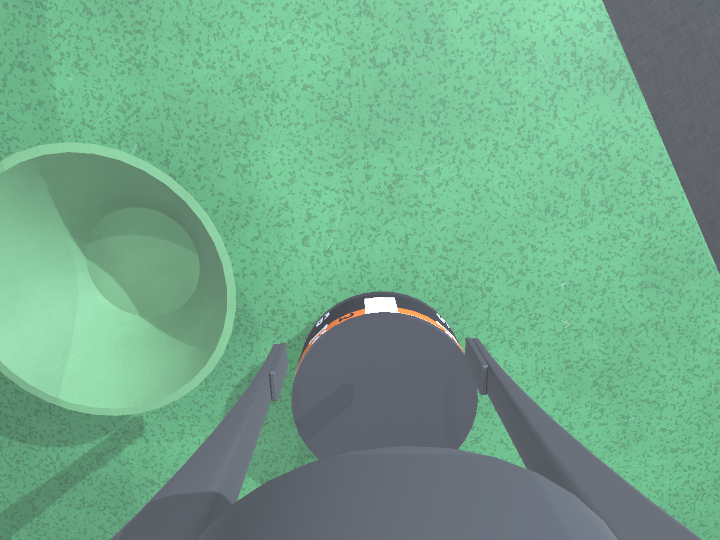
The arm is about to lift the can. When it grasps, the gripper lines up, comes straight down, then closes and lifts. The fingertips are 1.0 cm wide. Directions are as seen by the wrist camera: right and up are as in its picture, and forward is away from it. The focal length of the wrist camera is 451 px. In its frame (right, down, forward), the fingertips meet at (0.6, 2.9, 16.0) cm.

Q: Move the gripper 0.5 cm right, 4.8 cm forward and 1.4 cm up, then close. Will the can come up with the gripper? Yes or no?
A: No

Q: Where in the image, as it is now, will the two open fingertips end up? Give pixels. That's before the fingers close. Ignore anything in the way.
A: (314, 305) and (450, 301)

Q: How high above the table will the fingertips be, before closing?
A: 2.0 cm

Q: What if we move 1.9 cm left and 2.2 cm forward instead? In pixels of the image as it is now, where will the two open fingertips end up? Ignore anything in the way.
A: (249, 345) and (405, 340)

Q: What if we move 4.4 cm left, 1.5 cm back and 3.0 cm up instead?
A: (143, 270) and (339, 264)

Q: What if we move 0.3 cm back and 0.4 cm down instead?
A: (285, 367) and (466, 361)

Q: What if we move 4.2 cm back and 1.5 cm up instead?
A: (261, 329) and (502, 322)

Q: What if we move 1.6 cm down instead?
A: (287, 401) and (464, 395)

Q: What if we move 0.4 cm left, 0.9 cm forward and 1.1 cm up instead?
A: (280, 321) and (448, 316)

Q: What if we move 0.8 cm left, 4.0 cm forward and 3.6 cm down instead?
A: (284, 420) and (426, 415)
